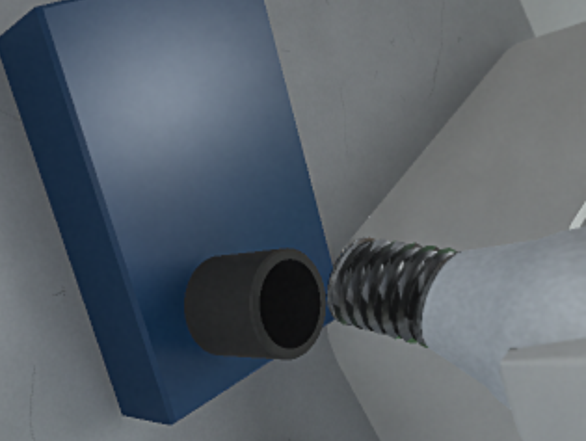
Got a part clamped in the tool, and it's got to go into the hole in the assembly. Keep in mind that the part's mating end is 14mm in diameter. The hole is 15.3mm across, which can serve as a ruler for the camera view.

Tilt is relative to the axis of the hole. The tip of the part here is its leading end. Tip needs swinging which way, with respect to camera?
Away from the camera.

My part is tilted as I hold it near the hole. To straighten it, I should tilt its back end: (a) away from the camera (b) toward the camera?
b

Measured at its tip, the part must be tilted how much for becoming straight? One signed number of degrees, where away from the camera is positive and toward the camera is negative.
+1.6°

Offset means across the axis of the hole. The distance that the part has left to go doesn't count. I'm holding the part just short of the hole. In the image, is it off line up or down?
up

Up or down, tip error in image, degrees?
Up 14.8°
